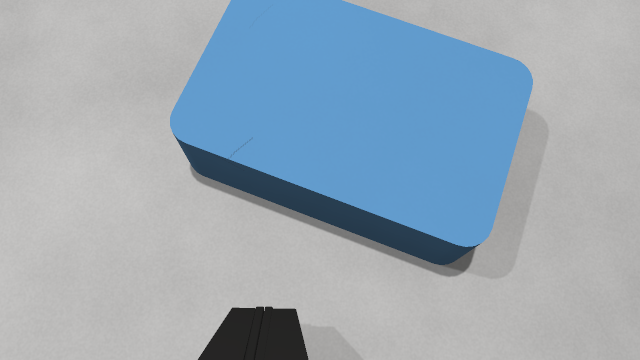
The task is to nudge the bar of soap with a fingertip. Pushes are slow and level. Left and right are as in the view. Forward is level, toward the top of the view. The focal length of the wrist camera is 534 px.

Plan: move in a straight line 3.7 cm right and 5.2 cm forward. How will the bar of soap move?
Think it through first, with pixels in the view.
The push goes from [264, 326] to [406, 130].
In the view, it goes mostly up.
The center of mass is at [351, 119].
The push's line passes right of the center of mass.
Pushing up, right of the center of mass, turns it counterclockwise.
Answer: It slides, and turns counterclockwise by about 35° (seen from above).

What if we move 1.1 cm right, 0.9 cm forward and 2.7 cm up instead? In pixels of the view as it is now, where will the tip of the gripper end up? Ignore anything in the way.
[309, 269]
